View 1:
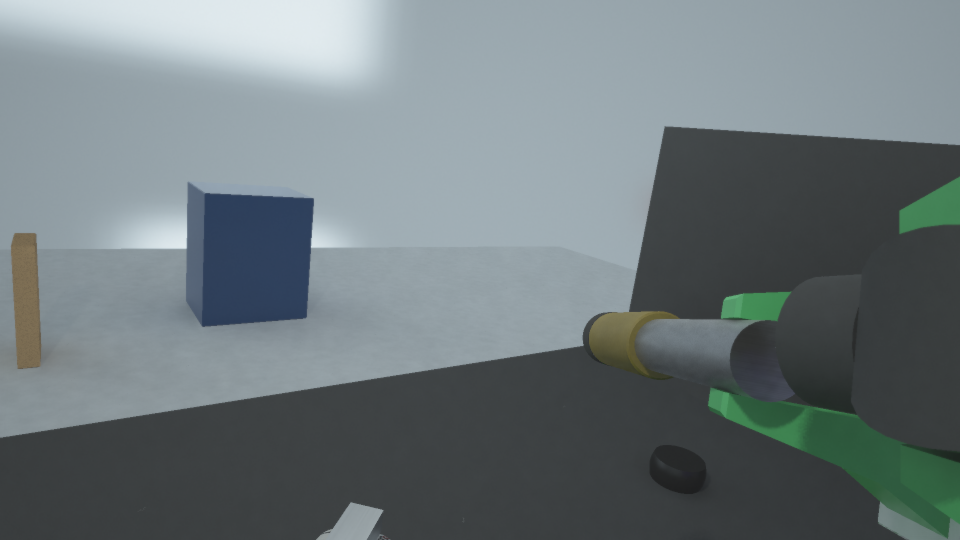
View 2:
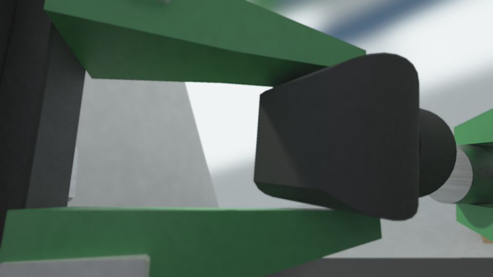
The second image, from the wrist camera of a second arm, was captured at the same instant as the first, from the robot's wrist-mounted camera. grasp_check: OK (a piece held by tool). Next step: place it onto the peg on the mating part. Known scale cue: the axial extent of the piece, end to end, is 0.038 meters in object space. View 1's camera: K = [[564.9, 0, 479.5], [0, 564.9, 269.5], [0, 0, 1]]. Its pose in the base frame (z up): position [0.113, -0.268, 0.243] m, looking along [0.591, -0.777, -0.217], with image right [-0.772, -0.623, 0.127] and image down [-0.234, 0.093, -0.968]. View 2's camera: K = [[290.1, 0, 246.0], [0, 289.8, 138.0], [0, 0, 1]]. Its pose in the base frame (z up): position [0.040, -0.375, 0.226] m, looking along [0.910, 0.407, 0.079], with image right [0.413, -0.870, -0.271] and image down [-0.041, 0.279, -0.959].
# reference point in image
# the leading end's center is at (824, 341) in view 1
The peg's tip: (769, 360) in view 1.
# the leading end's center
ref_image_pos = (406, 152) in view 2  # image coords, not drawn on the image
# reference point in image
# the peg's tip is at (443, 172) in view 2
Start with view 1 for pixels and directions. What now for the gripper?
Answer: Tilt the piece's rear end 17° toward the viewer, pivoting on its leading end. Shift the piece 4.5 mm toward the bottom of the picture and 2.2 mm toward the viewer. Then push it straight on.
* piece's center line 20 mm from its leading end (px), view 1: (954, 349)
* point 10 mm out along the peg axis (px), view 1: (800, 365)
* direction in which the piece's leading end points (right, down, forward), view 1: [-0.33, 0.07, 0.94]
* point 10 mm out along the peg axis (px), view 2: (410, 171)
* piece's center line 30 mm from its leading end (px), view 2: (316, 138)
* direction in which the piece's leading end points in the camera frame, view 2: [0.87, 0.12, 0.49]
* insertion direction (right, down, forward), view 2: [0.97, 0.06, 0.22]
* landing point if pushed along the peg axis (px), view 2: (448, 155)
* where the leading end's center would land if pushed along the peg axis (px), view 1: (781, 338)

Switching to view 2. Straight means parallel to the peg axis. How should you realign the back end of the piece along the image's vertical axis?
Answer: Tilt it down

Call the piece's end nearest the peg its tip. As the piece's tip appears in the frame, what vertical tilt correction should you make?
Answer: Tip tilted up

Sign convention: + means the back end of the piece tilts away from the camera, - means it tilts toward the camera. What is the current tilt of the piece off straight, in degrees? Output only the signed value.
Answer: -17

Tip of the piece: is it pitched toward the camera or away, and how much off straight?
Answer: Away, 17°
